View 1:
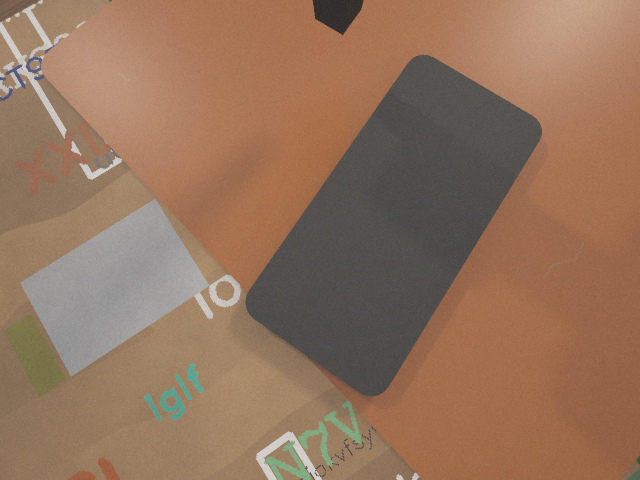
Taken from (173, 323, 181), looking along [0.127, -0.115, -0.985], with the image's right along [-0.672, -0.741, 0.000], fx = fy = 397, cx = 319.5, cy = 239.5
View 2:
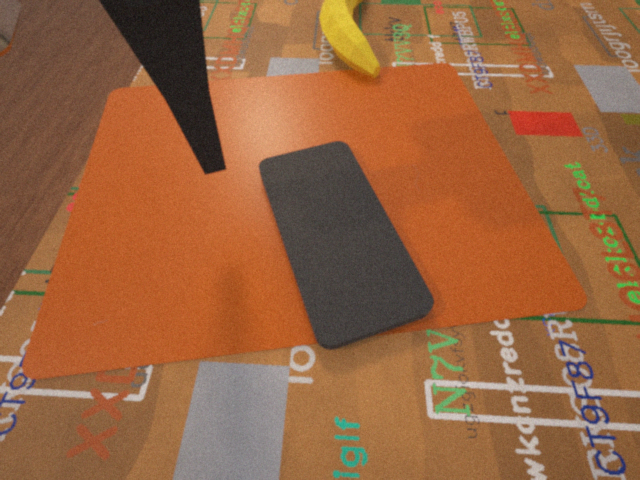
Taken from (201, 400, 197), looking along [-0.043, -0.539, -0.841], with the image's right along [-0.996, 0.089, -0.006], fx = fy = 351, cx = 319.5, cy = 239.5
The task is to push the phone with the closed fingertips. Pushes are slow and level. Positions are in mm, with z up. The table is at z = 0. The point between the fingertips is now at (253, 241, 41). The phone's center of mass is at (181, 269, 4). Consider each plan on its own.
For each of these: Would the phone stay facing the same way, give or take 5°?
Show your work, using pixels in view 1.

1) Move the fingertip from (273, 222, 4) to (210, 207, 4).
Center of mass: (397, 215)
Path: (335, 21) to (446, 87)
Looking along the push, its line passes 67 mm left of the center of mass.
Pushing on the left turns it clockwise.
Answer: No.

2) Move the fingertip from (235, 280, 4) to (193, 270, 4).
Center of mass: (397, 215)
Path: (298, 148) to (376, 198)
Looking along the push, its line passes 2 mm left of the center of mass.
That leaves almost no lever to turn it.
Answer: Yes.
